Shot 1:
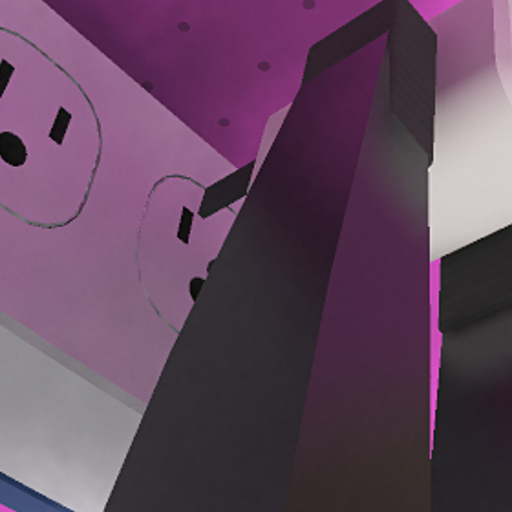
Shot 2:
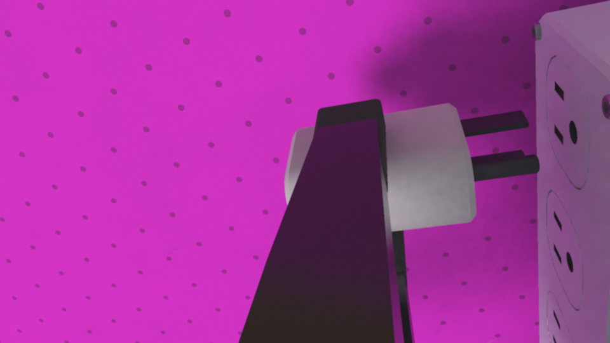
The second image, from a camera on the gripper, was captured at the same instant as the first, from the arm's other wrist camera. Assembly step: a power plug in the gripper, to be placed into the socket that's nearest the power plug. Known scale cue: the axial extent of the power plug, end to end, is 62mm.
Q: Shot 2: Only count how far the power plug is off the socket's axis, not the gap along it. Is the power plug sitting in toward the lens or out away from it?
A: in
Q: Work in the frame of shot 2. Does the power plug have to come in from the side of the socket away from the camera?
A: No
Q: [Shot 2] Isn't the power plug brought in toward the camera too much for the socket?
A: Yes
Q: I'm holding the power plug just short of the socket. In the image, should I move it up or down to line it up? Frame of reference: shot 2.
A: up
